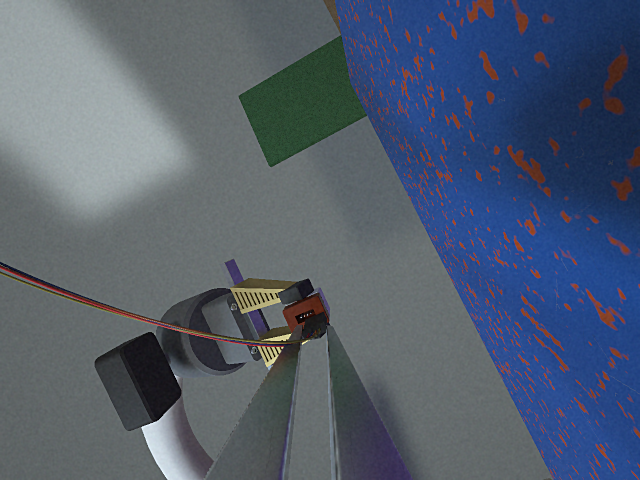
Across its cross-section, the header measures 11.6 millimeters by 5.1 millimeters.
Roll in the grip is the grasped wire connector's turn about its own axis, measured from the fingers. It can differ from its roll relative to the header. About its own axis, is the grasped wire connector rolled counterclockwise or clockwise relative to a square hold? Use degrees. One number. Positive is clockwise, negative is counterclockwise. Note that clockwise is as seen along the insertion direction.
-27

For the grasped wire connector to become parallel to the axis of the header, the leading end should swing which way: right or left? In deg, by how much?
Right, 1°

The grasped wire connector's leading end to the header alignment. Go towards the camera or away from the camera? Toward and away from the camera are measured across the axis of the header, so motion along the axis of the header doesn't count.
Away

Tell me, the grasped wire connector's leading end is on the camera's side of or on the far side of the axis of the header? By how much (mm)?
Camera's side, 2.2 mm

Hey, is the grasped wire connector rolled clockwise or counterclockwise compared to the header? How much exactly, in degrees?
Counterclockwise, 1°

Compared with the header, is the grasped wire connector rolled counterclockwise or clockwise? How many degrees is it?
Counterclockwise, 1°

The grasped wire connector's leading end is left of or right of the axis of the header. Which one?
Right

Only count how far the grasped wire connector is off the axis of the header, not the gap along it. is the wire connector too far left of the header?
no

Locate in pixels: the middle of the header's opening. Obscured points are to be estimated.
(305, 316)

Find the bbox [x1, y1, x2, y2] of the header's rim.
[294, 308, 316, 324]

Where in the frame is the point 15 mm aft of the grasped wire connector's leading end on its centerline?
(314, 329)

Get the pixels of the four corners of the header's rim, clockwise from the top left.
(294, 316), (313, 308), (316, 316), (298, 324)

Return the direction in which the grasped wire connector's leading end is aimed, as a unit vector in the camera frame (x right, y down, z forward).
[0.04, -0.09, 1.00]

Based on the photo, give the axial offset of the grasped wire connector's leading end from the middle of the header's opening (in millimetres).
6.1 mm

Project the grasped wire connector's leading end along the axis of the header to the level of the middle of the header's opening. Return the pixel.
(317, 315)

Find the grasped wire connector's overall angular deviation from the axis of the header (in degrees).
1°
